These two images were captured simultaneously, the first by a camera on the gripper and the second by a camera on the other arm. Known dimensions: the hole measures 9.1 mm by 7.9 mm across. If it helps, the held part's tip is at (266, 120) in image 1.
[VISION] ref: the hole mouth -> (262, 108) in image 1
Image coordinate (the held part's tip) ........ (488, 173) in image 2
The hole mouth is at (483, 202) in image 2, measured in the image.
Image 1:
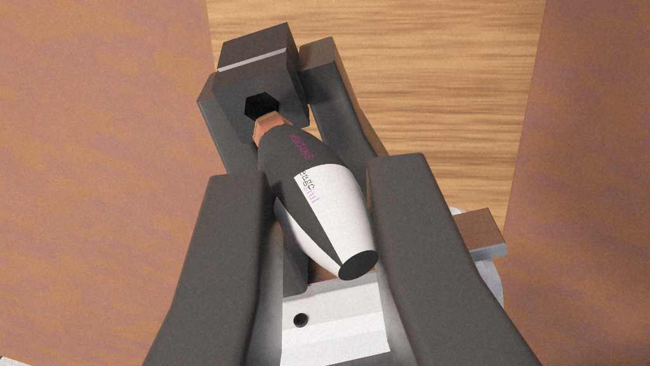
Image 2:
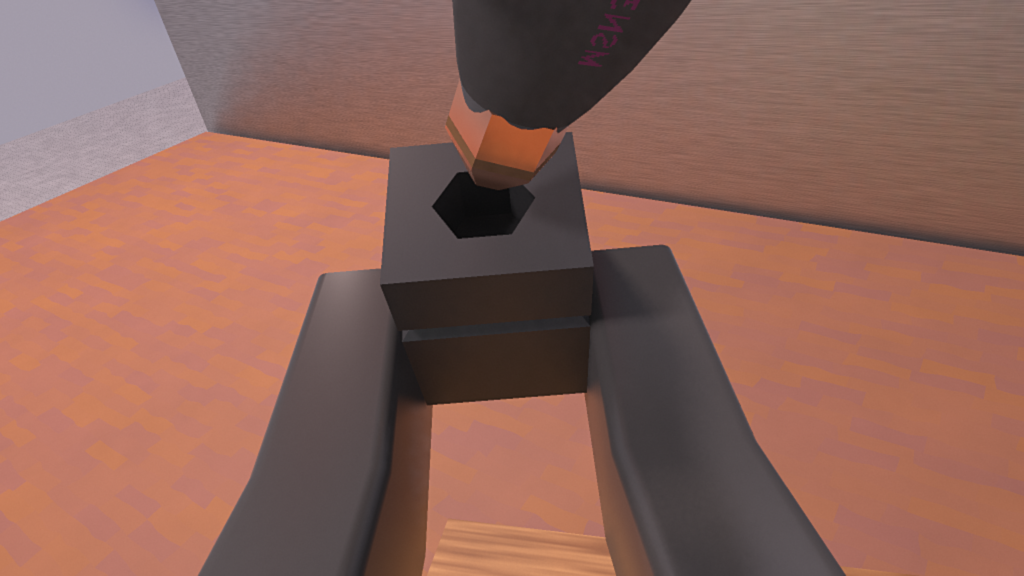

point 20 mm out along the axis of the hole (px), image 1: (257, 169)
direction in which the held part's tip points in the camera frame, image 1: [-0.41, -0.59, 0.70]
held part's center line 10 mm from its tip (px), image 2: (527, 75)
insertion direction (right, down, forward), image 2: [0.07, 0.58, 0.81]
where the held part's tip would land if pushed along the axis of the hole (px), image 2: (492, 206)
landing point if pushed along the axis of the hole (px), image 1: (266, 110)

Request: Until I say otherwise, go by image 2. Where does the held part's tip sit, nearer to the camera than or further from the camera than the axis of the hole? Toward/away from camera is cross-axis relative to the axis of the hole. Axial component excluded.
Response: nearer

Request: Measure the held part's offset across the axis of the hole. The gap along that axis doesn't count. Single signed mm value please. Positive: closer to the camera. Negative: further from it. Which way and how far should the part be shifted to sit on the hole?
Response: -0.7

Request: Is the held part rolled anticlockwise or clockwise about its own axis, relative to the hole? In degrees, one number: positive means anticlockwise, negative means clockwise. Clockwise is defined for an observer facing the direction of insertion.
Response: -4

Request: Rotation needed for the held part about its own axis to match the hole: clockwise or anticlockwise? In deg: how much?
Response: anticlockwise, 4 degrees

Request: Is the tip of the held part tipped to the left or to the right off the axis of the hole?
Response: left

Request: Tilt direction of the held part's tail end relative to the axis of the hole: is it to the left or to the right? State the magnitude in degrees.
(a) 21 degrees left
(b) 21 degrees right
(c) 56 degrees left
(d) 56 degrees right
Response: b

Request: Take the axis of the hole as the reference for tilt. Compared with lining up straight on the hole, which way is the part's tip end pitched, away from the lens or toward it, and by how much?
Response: Away from the lens, 4°

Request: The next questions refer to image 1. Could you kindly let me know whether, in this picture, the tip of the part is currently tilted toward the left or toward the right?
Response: The tip is tilted toward the left.

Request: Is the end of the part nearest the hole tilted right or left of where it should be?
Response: left
